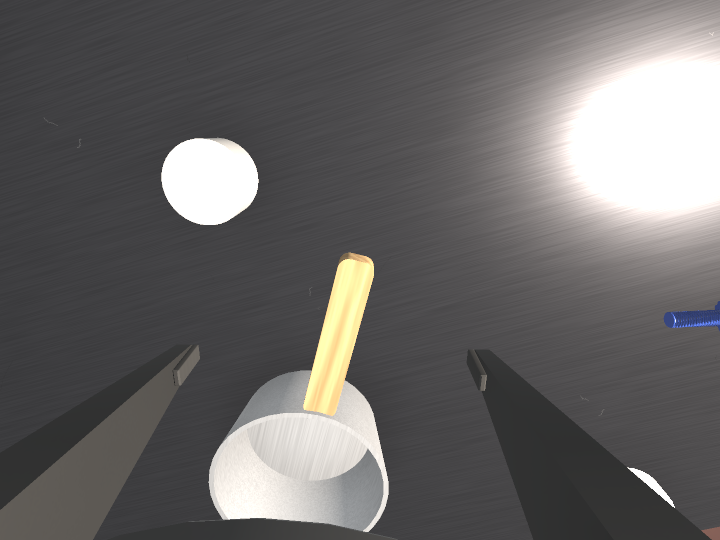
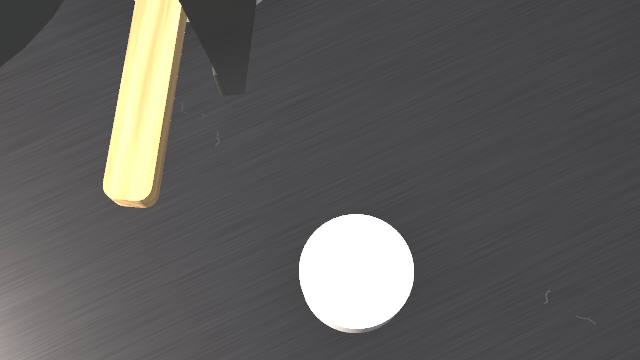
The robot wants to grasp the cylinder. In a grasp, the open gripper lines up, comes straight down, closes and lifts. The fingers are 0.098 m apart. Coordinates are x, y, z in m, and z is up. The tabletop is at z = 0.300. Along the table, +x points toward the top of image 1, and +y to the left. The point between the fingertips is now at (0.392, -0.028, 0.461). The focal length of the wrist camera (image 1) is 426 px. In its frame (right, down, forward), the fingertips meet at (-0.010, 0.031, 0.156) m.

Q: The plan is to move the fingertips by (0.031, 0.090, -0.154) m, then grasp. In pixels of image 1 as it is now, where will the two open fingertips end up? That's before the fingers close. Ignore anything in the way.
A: (145, 201) and (287, 203)

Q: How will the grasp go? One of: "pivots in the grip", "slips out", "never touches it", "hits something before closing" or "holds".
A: holds

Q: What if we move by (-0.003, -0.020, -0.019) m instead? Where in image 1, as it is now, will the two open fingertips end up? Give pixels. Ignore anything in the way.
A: (265, 335) and (504, 338)

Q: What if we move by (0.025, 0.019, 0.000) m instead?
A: (137, 287) and (417, 292)

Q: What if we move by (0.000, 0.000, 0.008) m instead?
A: (191, 362) and (472, 367)

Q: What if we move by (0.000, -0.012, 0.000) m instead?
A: (231, 351) and (499, 355)

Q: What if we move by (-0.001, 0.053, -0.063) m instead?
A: (140, 292) and (333, 295)

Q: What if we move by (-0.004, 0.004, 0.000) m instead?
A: (190, 361) and (455, 365)

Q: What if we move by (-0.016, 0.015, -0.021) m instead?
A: (187, 360) and (417, 364)
